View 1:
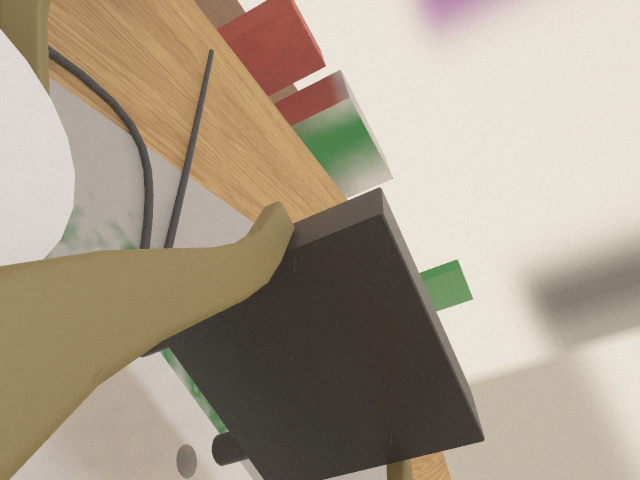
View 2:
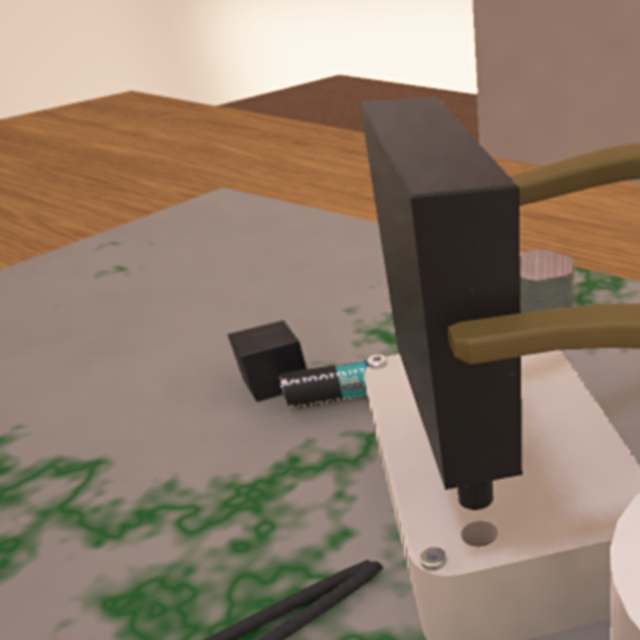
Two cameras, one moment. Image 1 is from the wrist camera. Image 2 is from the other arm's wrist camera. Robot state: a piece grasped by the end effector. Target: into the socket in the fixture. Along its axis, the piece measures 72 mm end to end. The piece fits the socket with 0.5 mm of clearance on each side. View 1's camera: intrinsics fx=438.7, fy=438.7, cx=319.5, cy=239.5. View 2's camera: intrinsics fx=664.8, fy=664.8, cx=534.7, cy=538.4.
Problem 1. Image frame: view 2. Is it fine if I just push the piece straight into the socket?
Yes. It's lined up and straight, so slide it straight in.
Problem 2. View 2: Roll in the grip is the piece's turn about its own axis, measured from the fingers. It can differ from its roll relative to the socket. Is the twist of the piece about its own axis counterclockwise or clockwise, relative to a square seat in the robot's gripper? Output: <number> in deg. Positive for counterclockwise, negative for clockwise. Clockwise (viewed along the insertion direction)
0
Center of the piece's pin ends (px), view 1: (181, 399)
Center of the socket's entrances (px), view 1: (147, 411)
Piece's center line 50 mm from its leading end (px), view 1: (347, 345)
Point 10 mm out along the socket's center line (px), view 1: (176, 401)
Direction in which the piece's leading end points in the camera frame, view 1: [-0.89, 0.36, 0.27]
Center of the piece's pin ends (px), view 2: (457, 450)
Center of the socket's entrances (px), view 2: (461, 483)
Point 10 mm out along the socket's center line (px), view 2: (458, 454)
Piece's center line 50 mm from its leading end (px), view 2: (438, 257)
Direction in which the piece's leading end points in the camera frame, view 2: [0.00, 0.71, 0.70]
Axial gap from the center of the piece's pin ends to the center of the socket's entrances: 12 mm
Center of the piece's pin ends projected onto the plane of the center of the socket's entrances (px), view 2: (460, 484)
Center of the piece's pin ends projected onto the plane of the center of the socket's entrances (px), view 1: (147, 410)
